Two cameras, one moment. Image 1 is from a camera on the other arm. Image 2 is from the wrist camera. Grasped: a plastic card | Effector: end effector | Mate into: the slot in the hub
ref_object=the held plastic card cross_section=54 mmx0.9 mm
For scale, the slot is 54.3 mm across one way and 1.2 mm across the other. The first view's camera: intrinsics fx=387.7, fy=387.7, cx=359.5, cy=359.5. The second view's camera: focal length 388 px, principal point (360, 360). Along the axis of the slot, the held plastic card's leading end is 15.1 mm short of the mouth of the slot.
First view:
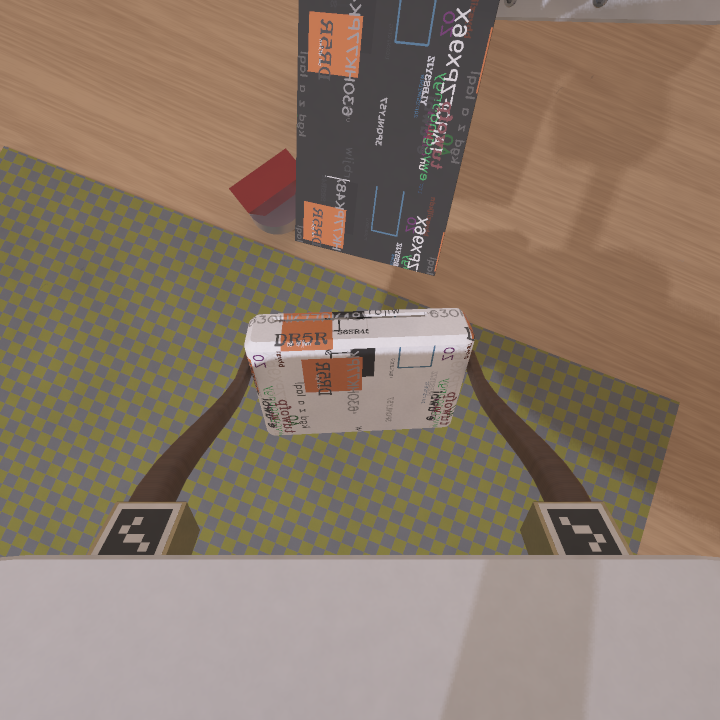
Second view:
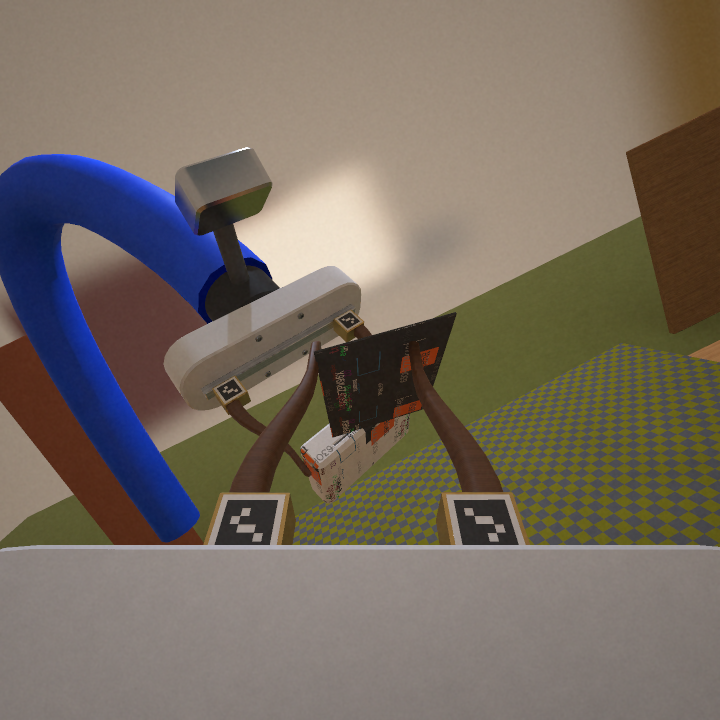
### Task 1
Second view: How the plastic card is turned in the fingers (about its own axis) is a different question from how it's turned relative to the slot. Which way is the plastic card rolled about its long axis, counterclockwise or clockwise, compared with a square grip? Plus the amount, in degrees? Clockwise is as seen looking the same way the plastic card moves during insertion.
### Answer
18.1 degrees counterclockwise
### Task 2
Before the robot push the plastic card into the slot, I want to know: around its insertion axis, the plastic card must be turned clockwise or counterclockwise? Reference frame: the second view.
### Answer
Counterclockwise
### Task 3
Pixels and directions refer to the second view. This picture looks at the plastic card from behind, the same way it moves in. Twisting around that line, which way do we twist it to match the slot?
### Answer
Counterclockwise.
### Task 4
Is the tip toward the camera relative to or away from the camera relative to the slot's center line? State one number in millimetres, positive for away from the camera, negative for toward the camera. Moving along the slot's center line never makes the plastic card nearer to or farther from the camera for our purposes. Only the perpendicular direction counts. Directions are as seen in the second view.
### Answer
-14
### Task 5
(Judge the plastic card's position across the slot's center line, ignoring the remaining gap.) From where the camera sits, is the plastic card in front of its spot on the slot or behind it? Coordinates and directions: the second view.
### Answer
in front
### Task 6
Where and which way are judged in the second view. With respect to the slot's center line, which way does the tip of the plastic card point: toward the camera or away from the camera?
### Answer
Away
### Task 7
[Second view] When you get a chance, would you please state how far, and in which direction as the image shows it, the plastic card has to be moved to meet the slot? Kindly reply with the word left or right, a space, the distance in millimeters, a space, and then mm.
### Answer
left 7 mm
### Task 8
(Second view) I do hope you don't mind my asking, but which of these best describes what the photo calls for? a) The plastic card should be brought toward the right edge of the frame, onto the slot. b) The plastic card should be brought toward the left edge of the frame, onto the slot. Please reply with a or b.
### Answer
b
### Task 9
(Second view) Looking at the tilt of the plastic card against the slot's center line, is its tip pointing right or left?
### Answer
Left
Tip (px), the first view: (361, 257)
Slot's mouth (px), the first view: (350, 316)
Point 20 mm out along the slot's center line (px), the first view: (349, 268)
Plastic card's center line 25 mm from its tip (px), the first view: (370, 182)
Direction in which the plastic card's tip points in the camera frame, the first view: [-0.11, 0.81, 0.57]
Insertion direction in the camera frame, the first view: [-0.01, 0.71, 0.71]
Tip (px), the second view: (379, 422)
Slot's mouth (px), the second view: (367, 416)
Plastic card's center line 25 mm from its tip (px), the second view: (381, 403)
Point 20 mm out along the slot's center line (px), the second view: (366, 396)
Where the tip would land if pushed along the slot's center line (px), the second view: (379, 436)
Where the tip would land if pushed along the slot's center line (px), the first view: (361, 292)
